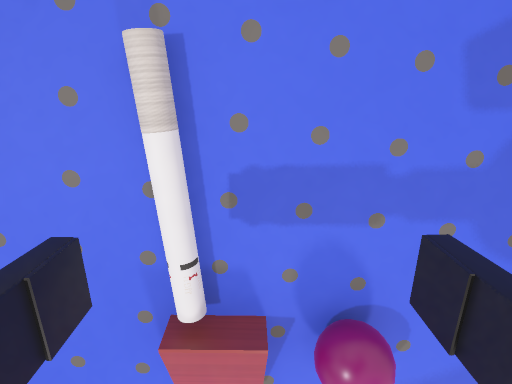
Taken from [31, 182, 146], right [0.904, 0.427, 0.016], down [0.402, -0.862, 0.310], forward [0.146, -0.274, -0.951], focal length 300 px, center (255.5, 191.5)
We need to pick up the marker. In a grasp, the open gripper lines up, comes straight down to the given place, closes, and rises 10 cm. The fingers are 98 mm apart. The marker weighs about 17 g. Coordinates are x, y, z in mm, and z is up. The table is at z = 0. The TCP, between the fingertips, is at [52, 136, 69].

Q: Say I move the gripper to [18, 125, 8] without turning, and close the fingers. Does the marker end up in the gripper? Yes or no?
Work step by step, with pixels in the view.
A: Open fingertips: [76, 193] and [279, 192]
Their height above the table: 8 mm
Way in: clear.
The fingers overlap it by 8 mm from their tips.
Width at the pads: 16 mm
Once gripped, the pads press on it about 5° from head-on.
Weight: about 17 g
Center of mass: [171, 192], 1 mm horizontally from the middle of where it's gripped
The pads can hold that.
Answer: Yes
